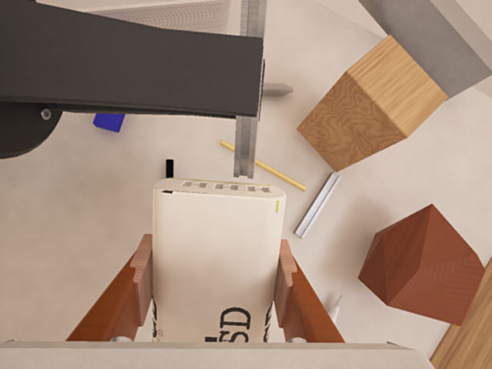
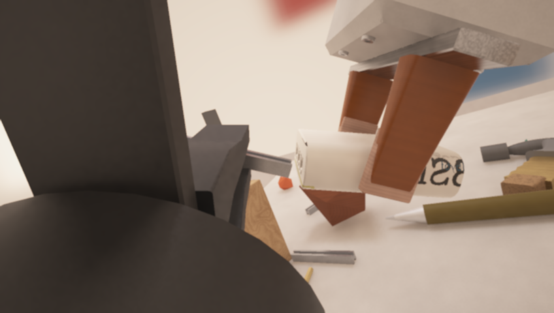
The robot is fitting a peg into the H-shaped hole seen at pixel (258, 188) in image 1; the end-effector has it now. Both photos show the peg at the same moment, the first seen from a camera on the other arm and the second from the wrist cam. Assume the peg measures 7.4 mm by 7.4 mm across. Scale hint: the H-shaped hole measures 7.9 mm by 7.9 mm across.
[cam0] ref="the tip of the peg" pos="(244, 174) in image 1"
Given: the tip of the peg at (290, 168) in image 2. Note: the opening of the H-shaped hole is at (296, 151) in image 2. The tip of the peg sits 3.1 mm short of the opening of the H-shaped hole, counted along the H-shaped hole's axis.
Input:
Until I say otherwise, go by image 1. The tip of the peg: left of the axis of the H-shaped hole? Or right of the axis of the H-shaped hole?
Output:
Left
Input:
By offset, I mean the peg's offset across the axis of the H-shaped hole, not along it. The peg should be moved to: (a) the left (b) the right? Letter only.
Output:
b
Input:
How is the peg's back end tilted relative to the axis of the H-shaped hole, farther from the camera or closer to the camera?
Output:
Closer
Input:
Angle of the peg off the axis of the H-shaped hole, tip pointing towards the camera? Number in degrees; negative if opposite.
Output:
-10
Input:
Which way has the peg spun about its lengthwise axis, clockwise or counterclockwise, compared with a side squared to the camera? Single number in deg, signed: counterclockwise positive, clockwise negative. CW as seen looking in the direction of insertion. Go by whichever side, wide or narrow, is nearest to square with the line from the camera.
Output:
-5
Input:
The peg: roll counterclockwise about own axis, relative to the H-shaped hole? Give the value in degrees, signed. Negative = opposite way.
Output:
-7
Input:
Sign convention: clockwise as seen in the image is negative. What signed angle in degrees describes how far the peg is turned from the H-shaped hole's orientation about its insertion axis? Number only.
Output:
-7
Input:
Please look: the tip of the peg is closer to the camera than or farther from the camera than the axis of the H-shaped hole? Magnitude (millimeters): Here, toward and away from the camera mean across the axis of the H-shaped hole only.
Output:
7.8 mm farther
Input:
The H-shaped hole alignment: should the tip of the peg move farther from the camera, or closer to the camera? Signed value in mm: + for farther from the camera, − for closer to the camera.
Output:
-7.8
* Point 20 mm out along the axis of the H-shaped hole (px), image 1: (264, 132)
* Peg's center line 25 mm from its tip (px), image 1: (248, 107)
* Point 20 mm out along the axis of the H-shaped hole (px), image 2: (259, 148)
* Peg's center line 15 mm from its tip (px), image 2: (261, 162)
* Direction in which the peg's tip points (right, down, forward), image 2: [0.97, 0.22, 0.11]
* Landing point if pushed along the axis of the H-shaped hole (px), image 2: (296, 169)
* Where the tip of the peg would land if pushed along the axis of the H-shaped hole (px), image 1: (243, 182)
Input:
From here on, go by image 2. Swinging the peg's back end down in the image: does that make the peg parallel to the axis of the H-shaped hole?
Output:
Yes
